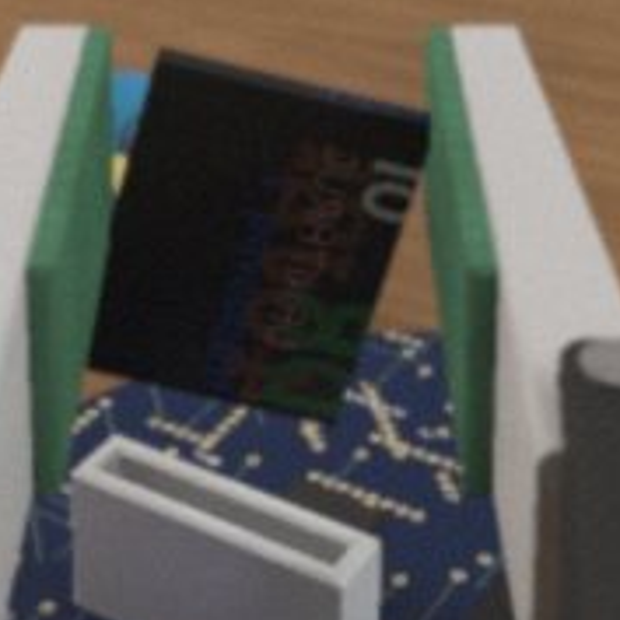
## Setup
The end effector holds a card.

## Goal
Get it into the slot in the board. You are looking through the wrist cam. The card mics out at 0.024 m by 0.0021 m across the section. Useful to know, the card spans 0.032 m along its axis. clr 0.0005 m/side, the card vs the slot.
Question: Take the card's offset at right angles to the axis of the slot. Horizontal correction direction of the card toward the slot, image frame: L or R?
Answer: R
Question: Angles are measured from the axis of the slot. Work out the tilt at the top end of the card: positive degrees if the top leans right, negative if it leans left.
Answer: +14°
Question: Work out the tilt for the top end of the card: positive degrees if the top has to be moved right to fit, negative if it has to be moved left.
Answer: -14°
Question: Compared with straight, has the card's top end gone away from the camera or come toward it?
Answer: Toward
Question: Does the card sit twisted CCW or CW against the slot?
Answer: It sits twisted 31° CCW.
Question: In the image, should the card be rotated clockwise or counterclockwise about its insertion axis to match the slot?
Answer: clockwise
